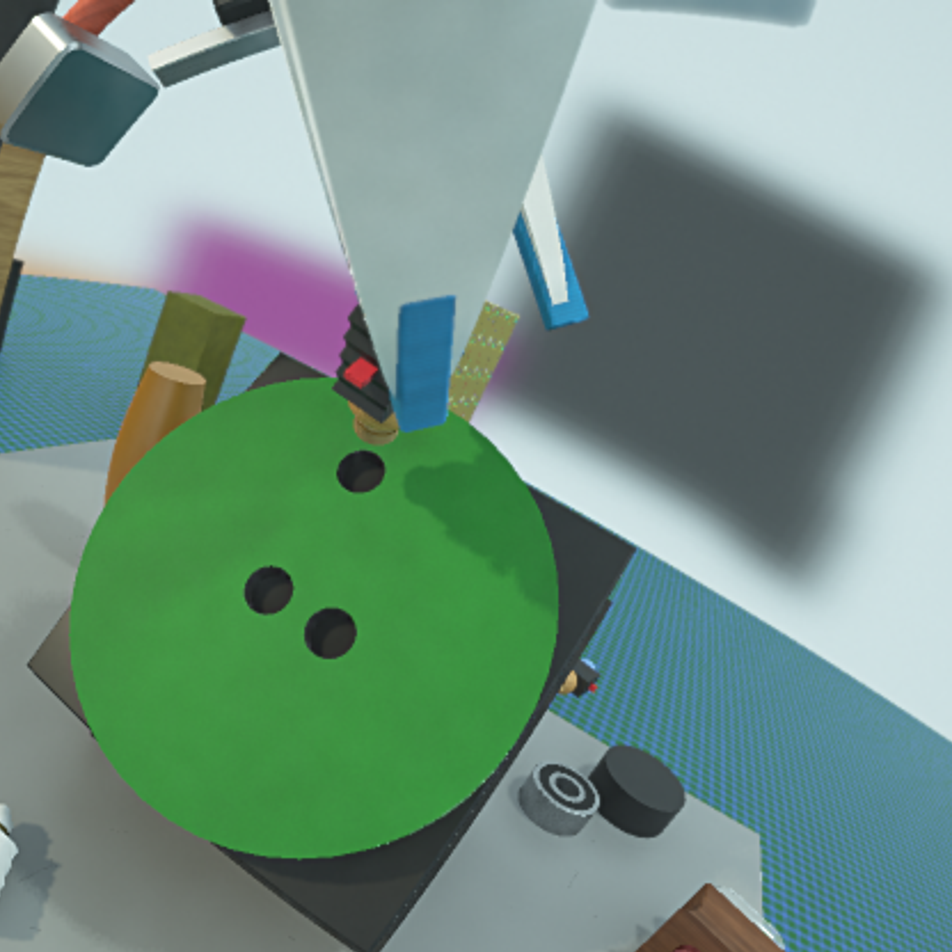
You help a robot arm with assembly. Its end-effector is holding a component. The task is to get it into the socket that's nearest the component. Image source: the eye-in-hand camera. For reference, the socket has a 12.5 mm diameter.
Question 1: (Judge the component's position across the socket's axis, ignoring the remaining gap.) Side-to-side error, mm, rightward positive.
6.3 mm
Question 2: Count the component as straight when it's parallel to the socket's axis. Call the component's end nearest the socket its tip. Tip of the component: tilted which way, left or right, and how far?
19° to the left
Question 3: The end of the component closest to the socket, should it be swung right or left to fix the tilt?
It should be swung right.
